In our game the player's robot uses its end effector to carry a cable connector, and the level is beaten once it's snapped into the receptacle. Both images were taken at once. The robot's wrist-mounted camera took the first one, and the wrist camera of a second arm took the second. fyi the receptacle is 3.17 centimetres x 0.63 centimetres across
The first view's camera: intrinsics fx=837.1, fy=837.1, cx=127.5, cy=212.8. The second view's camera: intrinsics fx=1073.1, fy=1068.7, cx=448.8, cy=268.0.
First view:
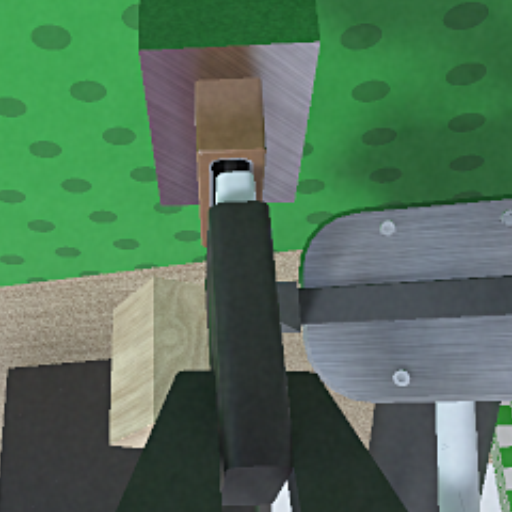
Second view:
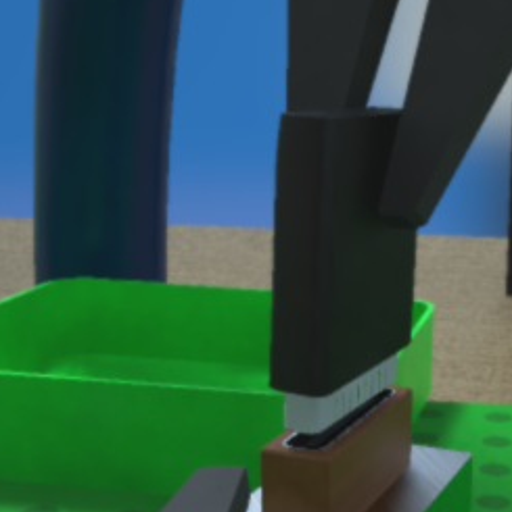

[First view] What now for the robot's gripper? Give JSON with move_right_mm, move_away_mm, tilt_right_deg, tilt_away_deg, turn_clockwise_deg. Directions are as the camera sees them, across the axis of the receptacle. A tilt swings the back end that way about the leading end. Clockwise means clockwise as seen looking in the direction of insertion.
{"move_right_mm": -0.1, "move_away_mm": 0.1, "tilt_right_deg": -2, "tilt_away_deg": 0, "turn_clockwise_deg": -2}
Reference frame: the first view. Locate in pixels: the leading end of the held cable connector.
[231, 215]
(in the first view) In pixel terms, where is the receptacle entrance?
[230, 204]
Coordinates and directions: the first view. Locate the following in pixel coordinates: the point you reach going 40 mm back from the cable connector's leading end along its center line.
[248, 444]
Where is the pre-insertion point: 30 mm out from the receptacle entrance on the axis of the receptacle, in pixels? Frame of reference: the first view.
[237, 369]
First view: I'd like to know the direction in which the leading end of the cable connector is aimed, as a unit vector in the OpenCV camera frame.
[-0.01, -0.89, 0.46]
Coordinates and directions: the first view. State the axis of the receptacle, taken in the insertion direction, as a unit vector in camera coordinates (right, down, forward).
[0.02, -0.89, 0.45]
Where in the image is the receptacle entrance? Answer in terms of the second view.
[343, 415]
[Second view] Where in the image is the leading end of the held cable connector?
[344, 402]
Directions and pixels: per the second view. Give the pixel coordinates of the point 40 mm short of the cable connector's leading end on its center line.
[354, 154]
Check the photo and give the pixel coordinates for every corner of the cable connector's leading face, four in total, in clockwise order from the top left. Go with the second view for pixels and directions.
[279, 429], [367, 374], [398, 379], [316, 436]
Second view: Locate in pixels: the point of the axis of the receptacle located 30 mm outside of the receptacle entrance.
[345, 231]
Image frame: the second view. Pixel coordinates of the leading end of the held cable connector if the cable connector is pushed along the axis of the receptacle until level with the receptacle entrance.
[343, 415]
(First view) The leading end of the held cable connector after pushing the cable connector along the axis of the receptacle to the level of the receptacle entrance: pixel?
[230, 204]
